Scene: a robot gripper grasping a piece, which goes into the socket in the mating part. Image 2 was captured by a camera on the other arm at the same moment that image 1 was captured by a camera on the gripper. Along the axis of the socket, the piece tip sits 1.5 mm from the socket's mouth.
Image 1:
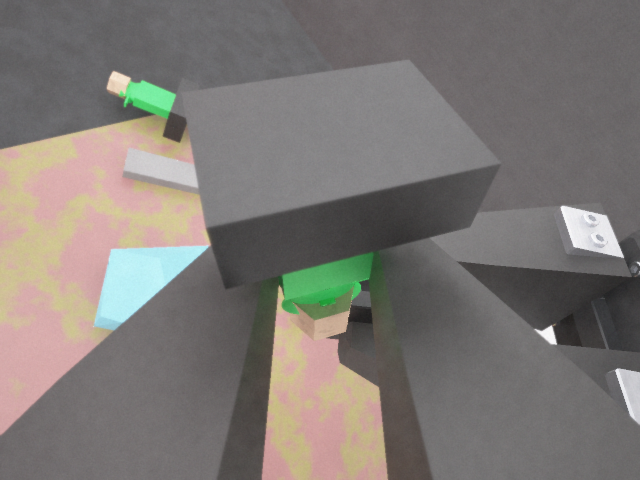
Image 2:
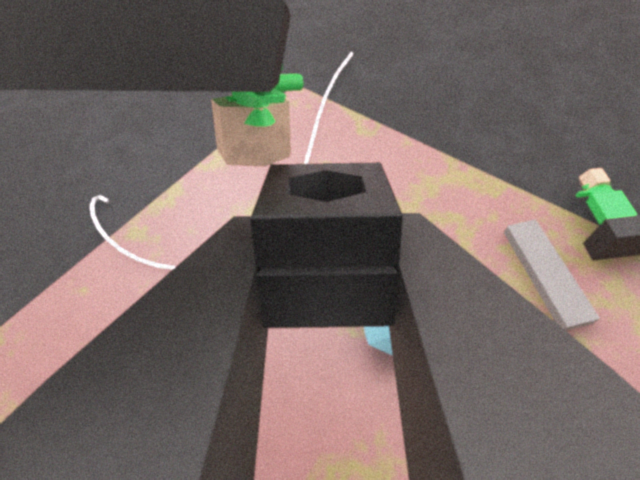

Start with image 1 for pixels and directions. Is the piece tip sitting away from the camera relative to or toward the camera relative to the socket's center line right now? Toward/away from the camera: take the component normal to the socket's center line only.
toward
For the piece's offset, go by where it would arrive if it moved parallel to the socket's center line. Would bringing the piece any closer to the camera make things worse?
Yes
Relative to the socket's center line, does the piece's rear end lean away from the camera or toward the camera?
away
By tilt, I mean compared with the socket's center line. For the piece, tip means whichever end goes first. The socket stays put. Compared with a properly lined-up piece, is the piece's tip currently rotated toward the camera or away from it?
The tip is rotated 2° toward the camera.
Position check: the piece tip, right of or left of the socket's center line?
left
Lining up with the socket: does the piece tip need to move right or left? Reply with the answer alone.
right
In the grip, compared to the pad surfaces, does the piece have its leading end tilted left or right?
left
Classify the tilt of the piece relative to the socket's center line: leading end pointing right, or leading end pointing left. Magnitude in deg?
left, 1°
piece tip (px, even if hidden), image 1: [321, 312]
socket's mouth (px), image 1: [378, 269]
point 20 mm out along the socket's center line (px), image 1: [388, 224]
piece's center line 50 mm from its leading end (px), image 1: [328, 159]
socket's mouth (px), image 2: [325, 184]
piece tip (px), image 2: [254, 155]
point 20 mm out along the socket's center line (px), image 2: [323, 68]
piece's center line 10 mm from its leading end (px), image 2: [250, 107]
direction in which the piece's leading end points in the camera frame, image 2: [-0.01, 0.88, 0.47]
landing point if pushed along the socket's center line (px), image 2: [254, 162]
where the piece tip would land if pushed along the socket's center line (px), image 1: [321, 315]
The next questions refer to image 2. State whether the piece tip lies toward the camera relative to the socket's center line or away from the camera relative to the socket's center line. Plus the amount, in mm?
away, 15.5 mm
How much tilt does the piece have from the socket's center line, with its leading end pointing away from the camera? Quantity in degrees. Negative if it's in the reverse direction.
1
